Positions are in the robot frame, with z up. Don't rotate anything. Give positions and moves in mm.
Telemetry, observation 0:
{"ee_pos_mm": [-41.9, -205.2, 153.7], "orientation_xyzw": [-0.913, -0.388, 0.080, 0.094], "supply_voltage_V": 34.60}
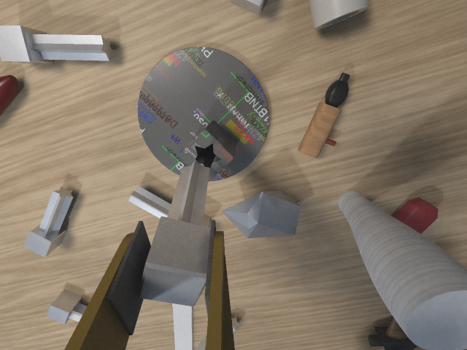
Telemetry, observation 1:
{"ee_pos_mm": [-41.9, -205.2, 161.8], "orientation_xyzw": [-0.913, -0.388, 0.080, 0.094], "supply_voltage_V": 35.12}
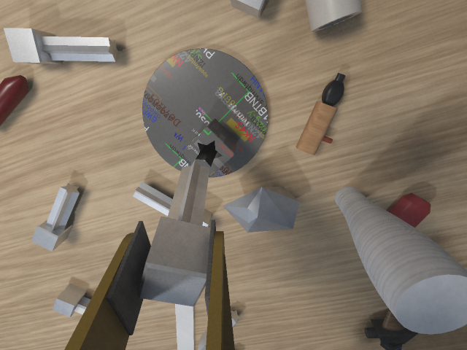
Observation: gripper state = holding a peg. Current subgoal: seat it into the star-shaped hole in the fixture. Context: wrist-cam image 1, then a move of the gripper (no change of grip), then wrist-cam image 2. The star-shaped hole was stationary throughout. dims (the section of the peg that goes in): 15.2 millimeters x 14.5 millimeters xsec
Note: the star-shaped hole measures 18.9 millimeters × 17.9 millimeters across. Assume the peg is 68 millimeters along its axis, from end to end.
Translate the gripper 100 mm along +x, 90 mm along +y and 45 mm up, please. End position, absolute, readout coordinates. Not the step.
[58.1, -115.2, 206.8]
